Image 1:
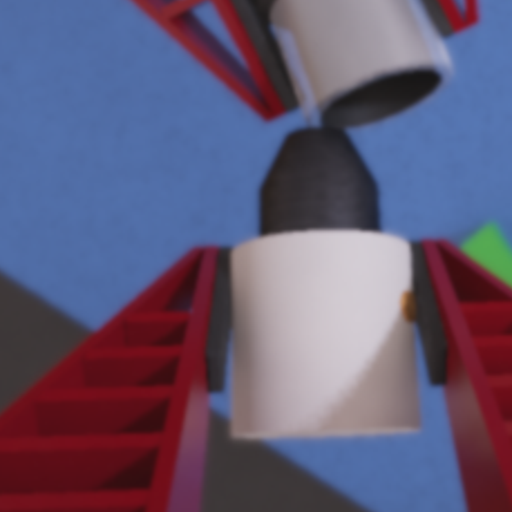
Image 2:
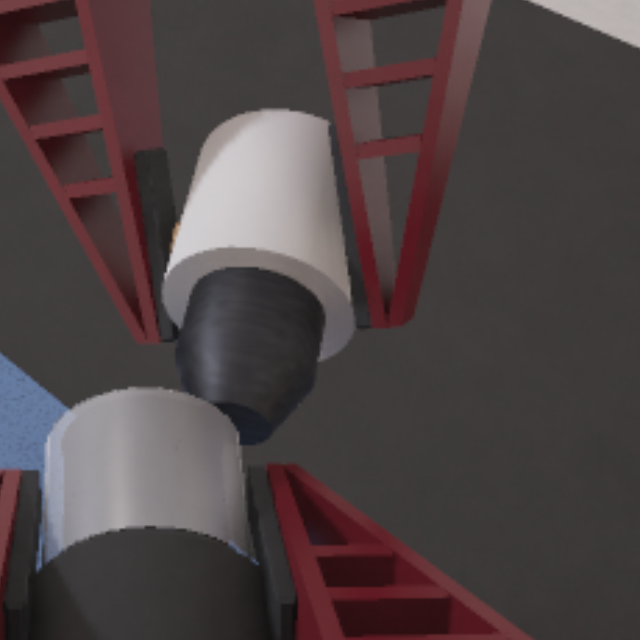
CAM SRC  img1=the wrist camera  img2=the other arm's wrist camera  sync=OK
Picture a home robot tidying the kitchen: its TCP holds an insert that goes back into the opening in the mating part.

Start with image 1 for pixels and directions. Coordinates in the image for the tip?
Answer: [316, 136]

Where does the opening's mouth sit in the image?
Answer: [381, 100]

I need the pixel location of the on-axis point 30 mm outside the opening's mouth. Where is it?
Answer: [465, 321]

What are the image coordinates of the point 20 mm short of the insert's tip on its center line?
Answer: [321, 288]

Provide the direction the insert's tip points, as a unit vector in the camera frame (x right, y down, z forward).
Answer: [-0.03, -0.92, 0.39]

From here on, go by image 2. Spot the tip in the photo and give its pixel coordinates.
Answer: [231, 424]

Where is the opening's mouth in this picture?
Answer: [142, 446]

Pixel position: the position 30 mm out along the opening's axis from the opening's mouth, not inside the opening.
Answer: [136, 248]

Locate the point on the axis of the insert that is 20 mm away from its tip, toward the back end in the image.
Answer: [264, 278]

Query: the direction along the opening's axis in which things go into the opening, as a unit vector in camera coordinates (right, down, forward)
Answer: [0.02, 0.69, -0.73]

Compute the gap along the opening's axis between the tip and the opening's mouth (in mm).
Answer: 1

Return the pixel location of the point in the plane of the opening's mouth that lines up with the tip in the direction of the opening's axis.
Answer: [232, 434]

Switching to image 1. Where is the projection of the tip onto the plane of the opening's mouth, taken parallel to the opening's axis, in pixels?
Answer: [313, 127]

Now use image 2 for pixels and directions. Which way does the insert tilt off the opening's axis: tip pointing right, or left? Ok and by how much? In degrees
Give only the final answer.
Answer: 15.5° left

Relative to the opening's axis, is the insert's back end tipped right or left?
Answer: right

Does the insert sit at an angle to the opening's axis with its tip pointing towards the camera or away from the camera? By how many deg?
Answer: 5.9° away

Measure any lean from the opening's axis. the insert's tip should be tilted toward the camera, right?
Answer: yes

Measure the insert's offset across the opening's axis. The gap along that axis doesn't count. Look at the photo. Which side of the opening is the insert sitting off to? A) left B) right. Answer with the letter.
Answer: B

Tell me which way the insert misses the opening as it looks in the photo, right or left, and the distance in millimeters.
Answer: Right, 10 millimeters

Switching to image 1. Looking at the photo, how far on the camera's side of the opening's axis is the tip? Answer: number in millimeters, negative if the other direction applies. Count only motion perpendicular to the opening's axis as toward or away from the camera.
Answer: -1

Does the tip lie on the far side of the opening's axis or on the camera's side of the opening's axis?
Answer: far side

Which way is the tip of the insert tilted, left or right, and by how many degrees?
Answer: Right, 16.3 degrees

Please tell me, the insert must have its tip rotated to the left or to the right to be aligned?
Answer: To the left.
